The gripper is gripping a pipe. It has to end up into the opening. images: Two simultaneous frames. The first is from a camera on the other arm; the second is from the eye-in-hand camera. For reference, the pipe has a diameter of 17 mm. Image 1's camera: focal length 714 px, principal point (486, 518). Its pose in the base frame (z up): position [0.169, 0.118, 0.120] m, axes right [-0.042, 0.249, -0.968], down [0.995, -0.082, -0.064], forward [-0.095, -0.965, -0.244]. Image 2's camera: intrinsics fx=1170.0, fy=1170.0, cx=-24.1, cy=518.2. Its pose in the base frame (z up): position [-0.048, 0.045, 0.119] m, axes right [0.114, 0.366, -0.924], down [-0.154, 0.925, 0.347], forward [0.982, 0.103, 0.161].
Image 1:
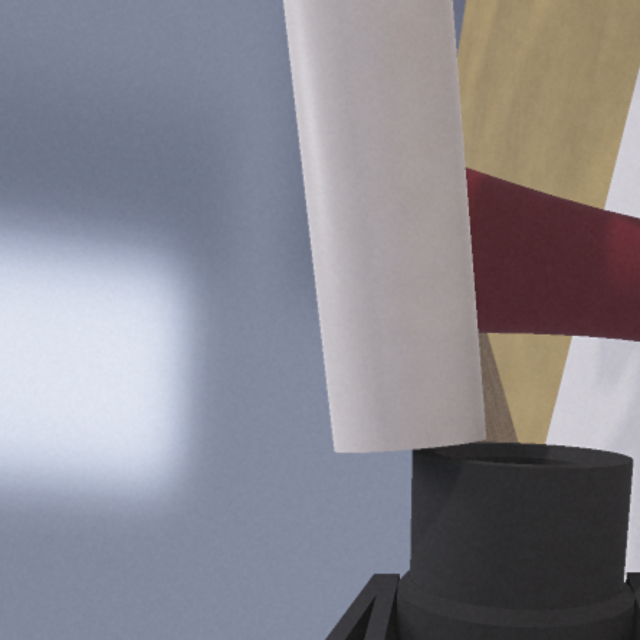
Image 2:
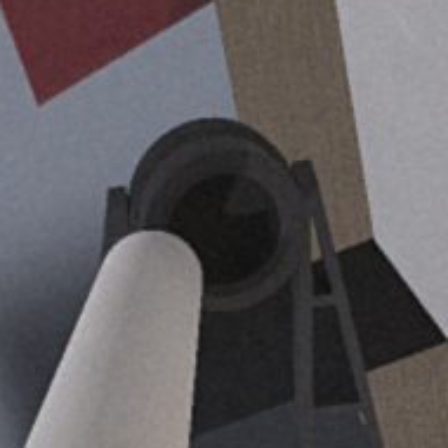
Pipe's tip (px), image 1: (411, 444)
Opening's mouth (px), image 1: (522, 453)
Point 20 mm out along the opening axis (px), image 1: (530, 280)
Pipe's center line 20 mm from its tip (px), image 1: (393, 258)
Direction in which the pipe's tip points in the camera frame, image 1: [0.08, 0.98, 0.17]
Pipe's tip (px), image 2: (150, 281)
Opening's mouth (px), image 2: (224, 232)
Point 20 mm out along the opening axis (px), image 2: (240, 261)
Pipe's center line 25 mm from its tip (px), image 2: (140, 321)
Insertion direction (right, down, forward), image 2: [0.07, -0.43, 0.90]
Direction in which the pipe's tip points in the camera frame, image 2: [0.19, -0.42, 0.89]
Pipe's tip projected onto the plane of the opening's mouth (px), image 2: (150, 279)
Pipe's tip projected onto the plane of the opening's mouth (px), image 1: (410, 454)
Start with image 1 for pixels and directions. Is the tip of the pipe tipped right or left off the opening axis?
Right
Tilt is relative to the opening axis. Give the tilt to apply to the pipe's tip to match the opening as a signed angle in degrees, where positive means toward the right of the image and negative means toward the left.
-7°
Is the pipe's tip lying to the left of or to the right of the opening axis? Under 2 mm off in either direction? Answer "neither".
Left
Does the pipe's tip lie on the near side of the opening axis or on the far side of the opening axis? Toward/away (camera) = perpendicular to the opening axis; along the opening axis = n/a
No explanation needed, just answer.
Near side
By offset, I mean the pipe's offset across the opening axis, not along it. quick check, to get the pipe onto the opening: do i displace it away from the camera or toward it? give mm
away from the camera, 5.8 mm
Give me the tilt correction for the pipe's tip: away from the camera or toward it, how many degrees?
Away from the camera, 2°
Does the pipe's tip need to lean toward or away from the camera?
It needs to lean away from the camera.
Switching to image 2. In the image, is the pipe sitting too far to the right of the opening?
No
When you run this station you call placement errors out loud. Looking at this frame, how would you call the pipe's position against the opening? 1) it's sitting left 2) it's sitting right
1
